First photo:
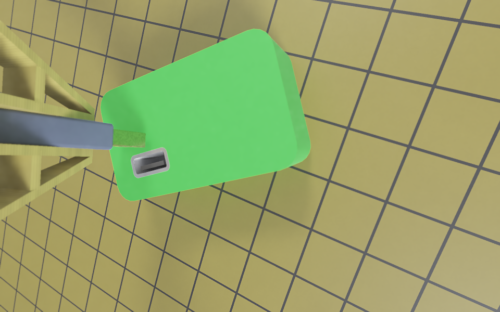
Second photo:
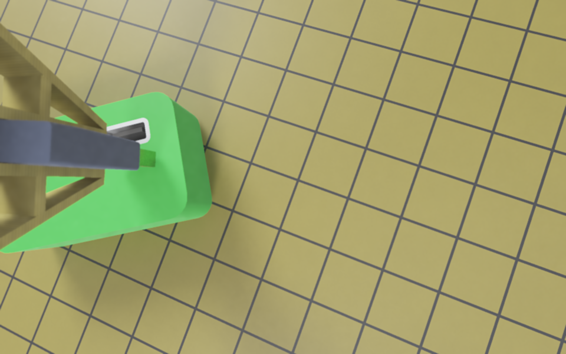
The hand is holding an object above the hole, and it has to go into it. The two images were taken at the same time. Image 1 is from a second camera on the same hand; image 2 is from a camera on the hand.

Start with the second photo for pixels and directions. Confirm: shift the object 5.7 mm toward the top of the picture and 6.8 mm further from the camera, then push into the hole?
No. Swing the object's rear end 4 degrees toward the top of the picture and 7 degrees further from the camera, pivoting on its tip. Twist it 14 degrees anticlockwise, as seen from its rear end. Then make that move, and push it straight in.
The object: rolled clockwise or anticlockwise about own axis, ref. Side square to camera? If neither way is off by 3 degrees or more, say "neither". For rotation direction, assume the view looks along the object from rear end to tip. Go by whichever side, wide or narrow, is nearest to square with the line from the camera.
Anticlockwise
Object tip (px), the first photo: (132,140)
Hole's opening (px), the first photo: (149,163)
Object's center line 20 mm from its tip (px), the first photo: (66,134)
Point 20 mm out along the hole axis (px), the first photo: (93,170)
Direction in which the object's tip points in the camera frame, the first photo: [0.47, 0.03, 0.88]
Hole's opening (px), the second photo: (125,134)
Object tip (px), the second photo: (135,158)
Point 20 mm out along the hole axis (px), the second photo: (71,114)
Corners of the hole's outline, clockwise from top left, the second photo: (105,131), (144,121), (146,138), (107,148)
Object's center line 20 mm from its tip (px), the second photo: (89,152)
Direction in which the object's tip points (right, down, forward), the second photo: [0.04, 0.01, 1.00]
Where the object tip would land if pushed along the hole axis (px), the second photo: (139,159)
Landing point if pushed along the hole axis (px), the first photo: (136,140)
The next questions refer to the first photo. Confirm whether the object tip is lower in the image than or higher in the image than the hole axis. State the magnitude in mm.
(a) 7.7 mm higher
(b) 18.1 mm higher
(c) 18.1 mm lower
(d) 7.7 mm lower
a
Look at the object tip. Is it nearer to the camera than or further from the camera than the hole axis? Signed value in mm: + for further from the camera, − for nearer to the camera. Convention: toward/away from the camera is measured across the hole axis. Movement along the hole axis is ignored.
4.4
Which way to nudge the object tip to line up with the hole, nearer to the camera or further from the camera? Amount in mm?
Nearer, 4.4 mm
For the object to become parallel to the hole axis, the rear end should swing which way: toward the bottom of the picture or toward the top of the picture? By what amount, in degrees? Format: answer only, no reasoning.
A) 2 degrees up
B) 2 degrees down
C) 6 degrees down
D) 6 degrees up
C
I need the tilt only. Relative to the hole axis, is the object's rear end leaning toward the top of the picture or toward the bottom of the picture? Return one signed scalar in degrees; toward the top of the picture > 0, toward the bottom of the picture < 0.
6
